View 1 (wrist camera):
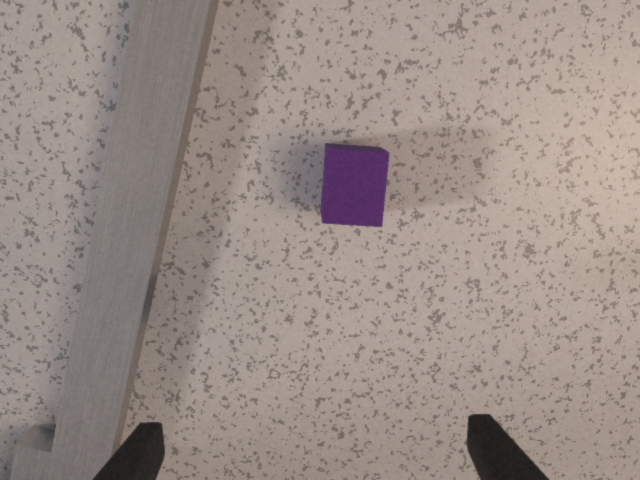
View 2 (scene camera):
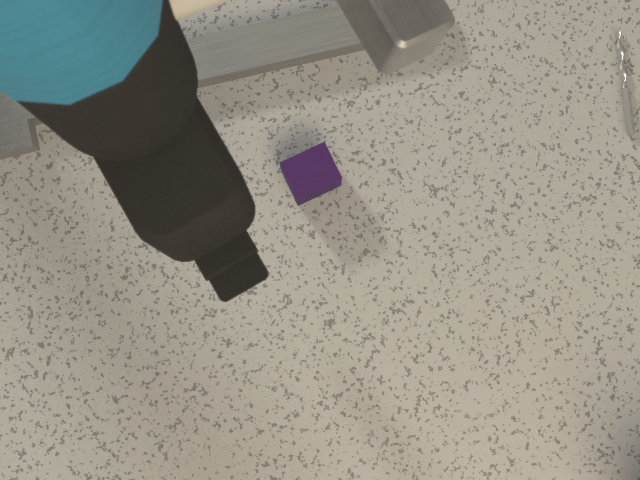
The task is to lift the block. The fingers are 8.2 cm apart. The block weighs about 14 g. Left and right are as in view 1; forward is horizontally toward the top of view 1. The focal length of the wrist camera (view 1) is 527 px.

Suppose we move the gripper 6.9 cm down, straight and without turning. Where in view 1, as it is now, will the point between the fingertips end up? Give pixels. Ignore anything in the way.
(314, 329)

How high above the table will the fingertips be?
2.0 cm

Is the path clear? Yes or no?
Yes

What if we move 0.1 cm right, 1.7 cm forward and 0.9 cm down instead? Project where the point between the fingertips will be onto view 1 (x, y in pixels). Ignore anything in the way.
(319, 361)

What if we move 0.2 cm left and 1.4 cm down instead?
(308, 406)

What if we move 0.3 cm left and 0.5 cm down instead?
(304, 423)
